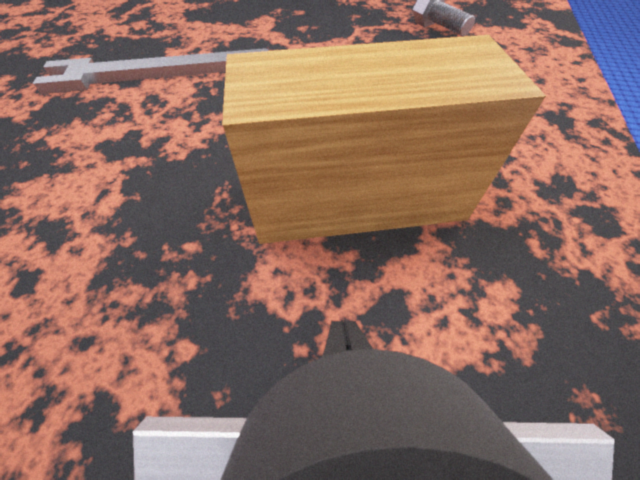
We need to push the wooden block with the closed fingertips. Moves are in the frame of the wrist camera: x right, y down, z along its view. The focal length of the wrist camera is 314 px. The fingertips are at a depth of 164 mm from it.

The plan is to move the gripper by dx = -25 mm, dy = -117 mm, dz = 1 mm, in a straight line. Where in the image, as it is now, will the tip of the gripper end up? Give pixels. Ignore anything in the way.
(296, 106)

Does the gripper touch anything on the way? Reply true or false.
true
